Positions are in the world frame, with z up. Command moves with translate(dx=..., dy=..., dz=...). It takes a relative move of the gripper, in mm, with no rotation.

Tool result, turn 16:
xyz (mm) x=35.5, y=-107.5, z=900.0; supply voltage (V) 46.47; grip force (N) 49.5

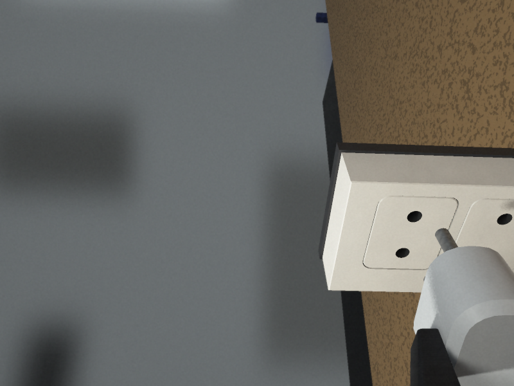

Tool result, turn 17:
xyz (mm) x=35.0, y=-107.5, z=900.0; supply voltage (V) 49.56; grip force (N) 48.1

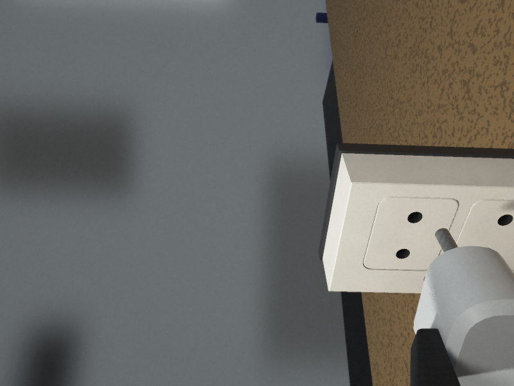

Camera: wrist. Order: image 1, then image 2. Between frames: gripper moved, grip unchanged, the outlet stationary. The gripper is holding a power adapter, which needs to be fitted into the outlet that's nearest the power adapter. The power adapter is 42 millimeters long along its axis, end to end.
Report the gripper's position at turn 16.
x=35.5, y=-107.5, z=900.0
